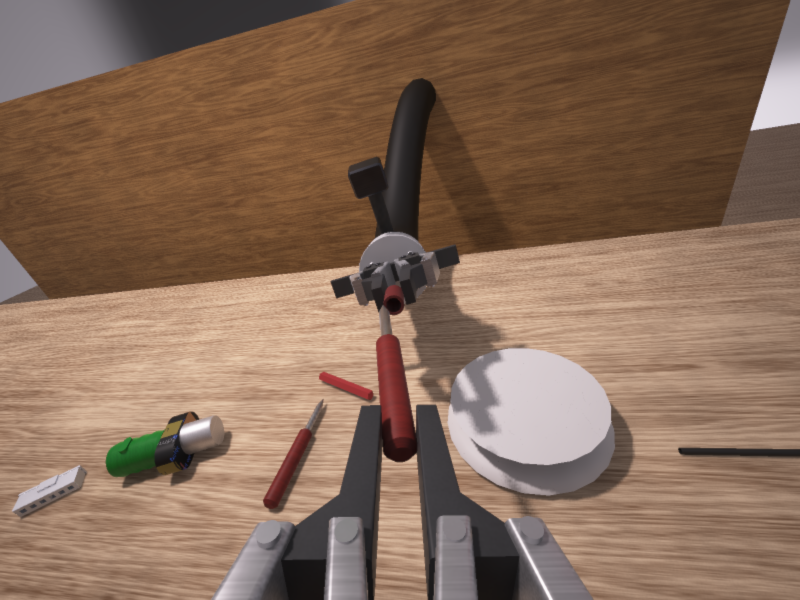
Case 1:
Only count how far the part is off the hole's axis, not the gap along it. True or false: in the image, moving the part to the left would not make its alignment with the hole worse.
False
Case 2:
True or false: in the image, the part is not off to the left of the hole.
False
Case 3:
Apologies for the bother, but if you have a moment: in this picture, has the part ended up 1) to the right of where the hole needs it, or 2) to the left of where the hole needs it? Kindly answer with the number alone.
2
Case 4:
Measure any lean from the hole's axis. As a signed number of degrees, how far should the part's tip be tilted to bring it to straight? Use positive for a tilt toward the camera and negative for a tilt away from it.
-12°
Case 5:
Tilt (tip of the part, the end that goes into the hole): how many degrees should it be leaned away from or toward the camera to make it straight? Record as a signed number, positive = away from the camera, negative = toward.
12°
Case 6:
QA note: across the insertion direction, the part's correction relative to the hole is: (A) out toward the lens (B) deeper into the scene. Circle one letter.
B
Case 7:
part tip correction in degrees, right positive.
7
